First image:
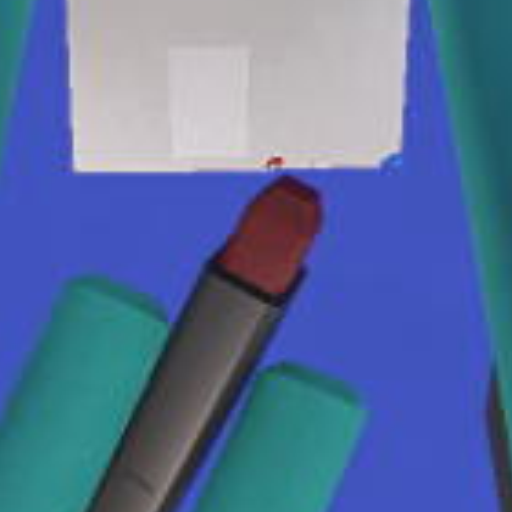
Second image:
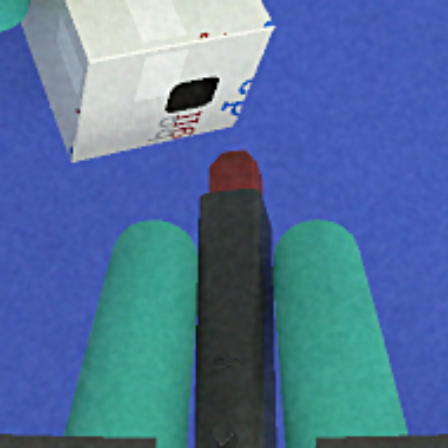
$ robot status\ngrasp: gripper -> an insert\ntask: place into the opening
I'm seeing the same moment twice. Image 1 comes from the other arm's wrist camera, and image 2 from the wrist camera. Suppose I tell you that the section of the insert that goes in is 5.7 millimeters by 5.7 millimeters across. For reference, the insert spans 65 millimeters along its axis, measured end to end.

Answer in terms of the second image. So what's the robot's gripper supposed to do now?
Tilt the insert's back end 19.5 degrees right and 14.3 degrees away from the camera, pivoting on its leading end. Twist it 23.5 degrees clockwise, as seen from its back end. Move the insert 2 mm left and 2 mm toward the camera. Then slide it straight in.
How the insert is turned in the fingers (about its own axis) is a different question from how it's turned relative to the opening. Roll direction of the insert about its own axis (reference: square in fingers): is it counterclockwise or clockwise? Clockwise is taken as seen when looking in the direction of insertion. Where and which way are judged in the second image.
counterclockwise
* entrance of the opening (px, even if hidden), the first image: (271, 95)
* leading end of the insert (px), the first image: (298, 188)
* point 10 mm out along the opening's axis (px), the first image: (269, 206)
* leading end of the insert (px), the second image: (236, 159)
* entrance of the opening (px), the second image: (192, 95)
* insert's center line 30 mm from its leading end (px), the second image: (236, 394)
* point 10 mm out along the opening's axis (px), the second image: (223, 163)
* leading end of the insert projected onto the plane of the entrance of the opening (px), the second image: (207, 97)
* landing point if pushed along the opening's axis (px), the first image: (301, 86)
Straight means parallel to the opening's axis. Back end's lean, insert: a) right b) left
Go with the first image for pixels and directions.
b
